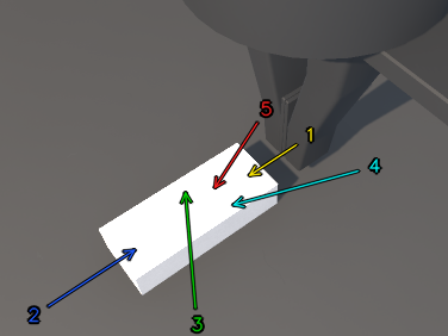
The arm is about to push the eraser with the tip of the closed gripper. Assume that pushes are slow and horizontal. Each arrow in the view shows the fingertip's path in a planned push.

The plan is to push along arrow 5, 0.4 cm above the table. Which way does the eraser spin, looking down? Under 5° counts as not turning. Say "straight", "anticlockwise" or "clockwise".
straight
